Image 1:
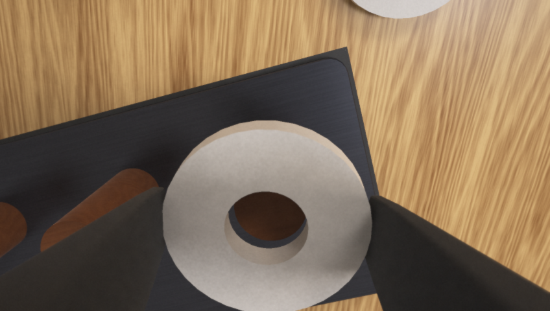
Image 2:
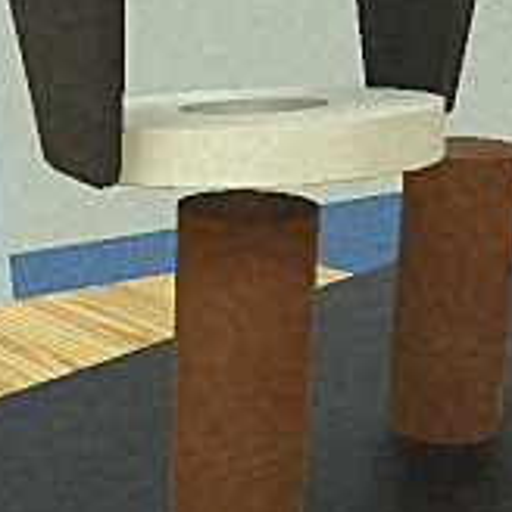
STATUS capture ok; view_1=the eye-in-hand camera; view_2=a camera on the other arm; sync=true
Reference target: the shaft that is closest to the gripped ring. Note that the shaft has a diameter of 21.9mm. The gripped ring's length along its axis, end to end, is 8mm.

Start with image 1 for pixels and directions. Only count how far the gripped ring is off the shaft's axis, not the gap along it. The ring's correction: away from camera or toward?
Away from the camera.

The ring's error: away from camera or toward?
Toward the camera.

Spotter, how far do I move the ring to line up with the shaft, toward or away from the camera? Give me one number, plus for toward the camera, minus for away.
-0.7 mm

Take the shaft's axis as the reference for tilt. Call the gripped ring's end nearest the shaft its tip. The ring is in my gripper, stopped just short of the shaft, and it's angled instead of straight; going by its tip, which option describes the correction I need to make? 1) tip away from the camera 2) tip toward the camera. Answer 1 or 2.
1

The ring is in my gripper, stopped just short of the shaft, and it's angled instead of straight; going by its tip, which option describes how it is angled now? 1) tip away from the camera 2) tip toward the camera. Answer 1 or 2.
2
